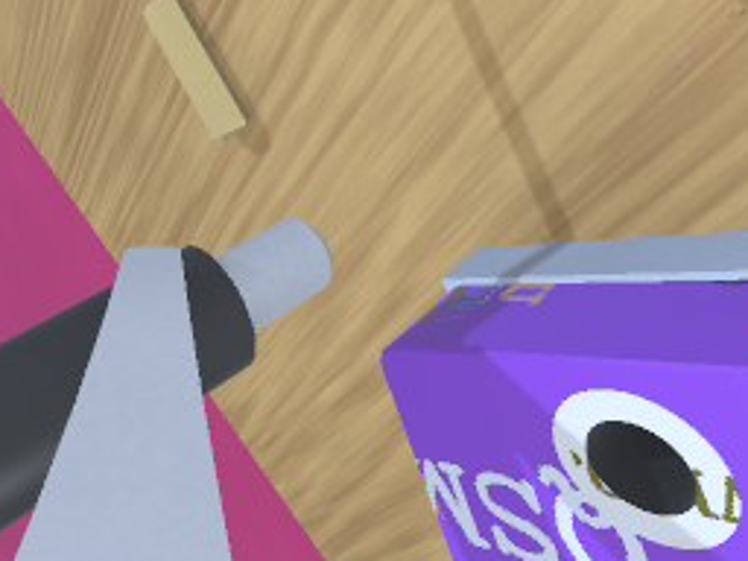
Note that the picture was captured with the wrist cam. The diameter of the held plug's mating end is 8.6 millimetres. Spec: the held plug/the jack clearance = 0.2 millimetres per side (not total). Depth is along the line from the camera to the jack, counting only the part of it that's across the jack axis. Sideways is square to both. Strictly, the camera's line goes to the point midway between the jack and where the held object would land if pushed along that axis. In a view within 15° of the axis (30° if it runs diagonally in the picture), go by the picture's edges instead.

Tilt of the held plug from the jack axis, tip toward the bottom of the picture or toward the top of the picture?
Down
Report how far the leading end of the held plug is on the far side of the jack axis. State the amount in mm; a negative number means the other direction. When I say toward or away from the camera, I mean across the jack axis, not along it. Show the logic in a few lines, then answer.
Tip at (312, 248), jack at (638, 467)
Gap along the axis ≈ 6.8 mm
Pushed straight in, it lands at (347, 225)
Its miss has a component of 31.1 px further from the camera
Scale that way ≈ 6.98 px/mm
Offset = 31.1 / 6.98 = 4.5 mm
Answer: 4.5
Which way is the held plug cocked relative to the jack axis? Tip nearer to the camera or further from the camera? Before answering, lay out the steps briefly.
If it were straight, the held plug would be seen about 48° from end-on
It's seen about 57° from end-on
Its back end leans 57 - 48 = 9° further from the camera, so its tip points nearer to the camera
Answer: Nearer
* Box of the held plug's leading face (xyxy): [293, 223, 331, 272]
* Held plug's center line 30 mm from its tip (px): (76, 387)
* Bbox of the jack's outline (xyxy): [585, 420, 697, 515]
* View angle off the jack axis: 42°
